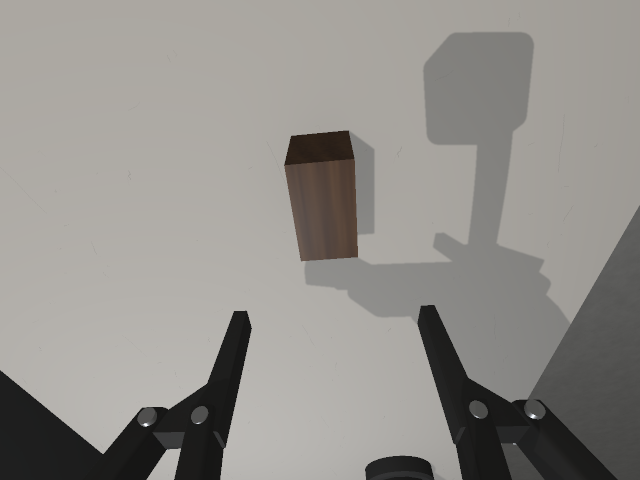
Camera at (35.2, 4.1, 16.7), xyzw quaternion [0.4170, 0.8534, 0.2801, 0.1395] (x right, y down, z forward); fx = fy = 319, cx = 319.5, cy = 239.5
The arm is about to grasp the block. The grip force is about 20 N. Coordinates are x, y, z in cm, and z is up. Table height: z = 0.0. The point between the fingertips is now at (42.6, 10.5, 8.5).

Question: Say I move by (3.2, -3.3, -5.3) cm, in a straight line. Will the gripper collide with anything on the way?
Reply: Yes.
